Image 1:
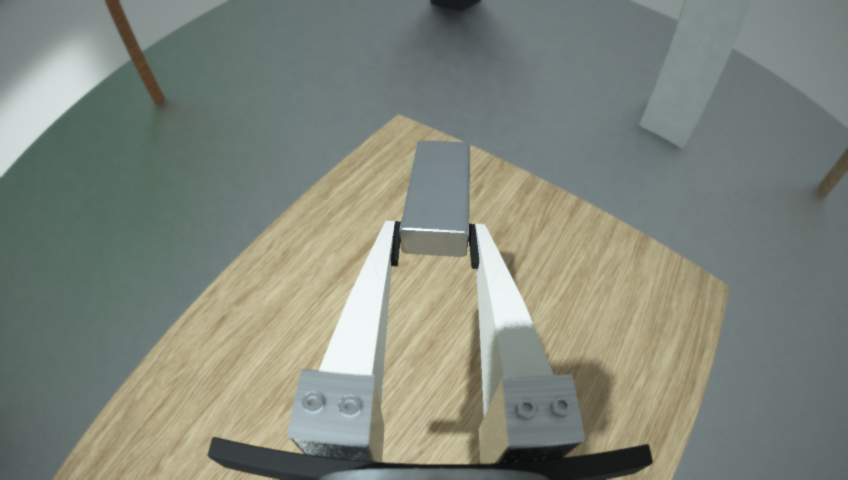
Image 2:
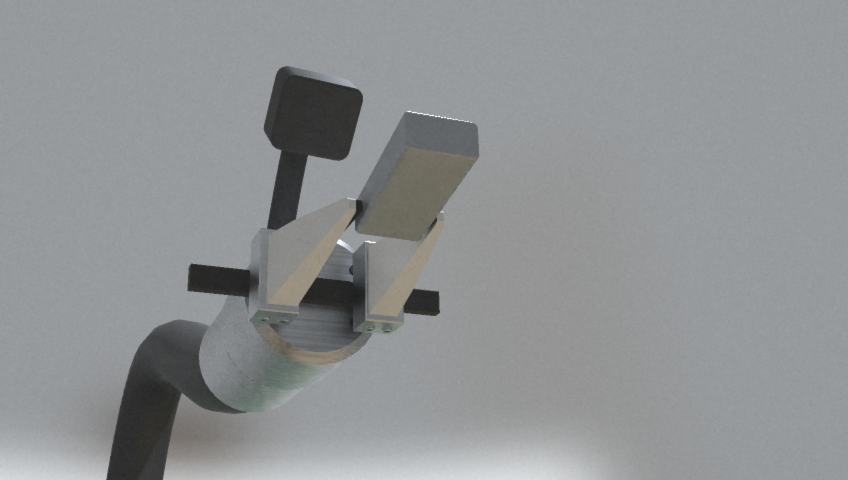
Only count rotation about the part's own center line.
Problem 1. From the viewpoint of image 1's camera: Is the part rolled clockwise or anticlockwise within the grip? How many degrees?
Anticlockwise, 2°
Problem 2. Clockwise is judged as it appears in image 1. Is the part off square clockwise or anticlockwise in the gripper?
Anticlockwise
